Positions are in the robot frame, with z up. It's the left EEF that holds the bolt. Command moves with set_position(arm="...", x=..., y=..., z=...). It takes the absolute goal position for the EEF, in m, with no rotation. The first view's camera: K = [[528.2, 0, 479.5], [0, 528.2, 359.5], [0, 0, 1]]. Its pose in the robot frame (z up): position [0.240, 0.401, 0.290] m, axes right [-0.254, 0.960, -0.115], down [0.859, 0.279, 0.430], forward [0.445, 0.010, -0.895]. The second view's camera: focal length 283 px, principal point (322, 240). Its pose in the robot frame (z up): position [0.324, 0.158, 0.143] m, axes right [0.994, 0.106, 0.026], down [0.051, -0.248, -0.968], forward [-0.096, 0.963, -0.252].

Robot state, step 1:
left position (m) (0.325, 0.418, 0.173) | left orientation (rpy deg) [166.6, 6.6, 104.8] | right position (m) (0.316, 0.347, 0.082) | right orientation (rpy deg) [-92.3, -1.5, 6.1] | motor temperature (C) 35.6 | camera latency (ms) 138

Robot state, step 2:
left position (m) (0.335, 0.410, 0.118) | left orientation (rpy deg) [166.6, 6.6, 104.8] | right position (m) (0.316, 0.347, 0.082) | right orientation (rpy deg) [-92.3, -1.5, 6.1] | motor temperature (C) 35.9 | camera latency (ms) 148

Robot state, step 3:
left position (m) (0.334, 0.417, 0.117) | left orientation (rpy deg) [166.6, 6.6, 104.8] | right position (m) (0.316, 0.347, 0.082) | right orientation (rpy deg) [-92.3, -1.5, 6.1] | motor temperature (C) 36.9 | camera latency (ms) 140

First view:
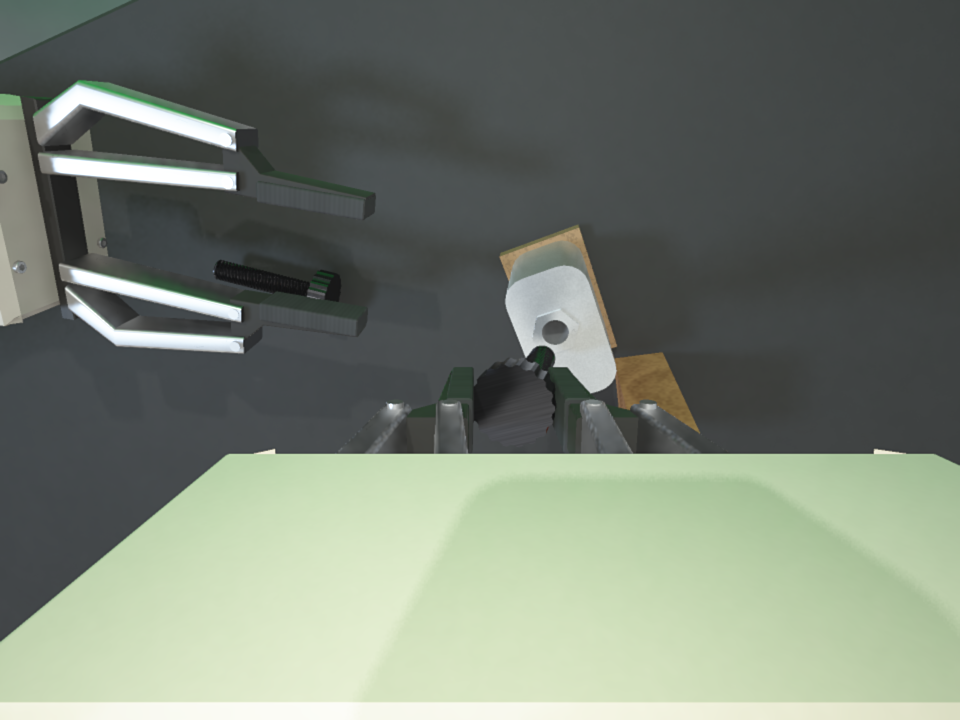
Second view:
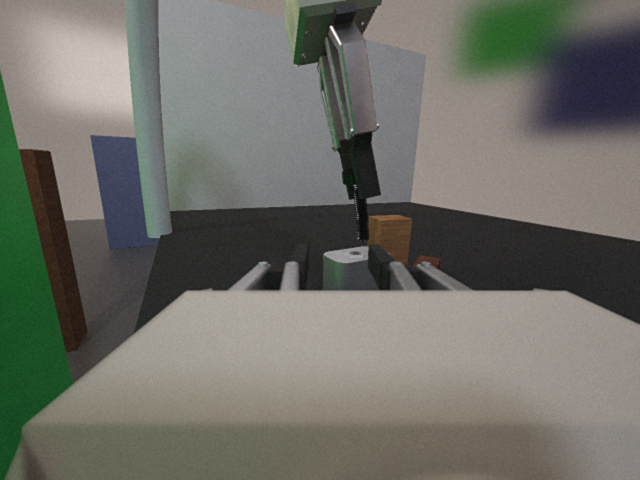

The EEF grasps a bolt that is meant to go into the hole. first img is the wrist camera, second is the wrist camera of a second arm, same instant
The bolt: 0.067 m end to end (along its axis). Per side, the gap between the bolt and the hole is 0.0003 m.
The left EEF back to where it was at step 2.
set_position(arm="left", x=0.335, y=0.410, z=0.118)
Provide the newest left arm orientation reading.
[166.6, 6.6, 104.8]
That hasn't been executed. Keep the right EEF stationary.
set_position(arm="right", x=0.316, y=0.347, z=0.082)
